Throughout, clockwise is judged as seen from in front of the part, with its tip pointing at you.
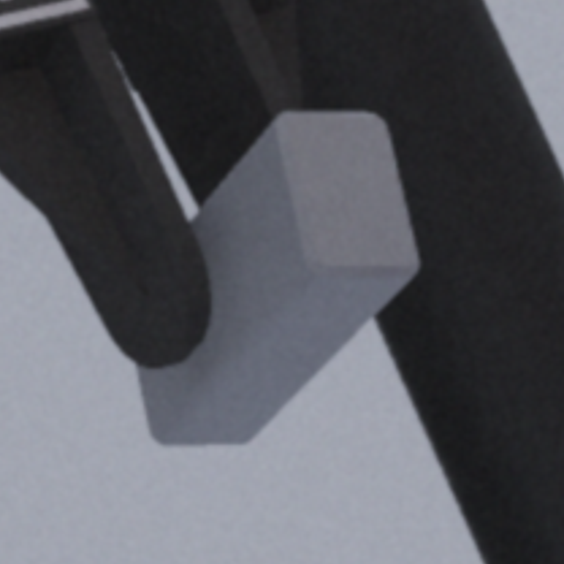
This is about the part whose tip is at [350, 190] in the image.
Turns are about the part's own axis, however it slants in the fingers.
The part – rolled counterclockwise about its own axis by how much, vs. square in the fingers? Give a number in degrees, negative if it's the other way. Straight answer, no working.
-15

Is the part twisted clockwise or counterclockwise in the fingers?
Clockwise
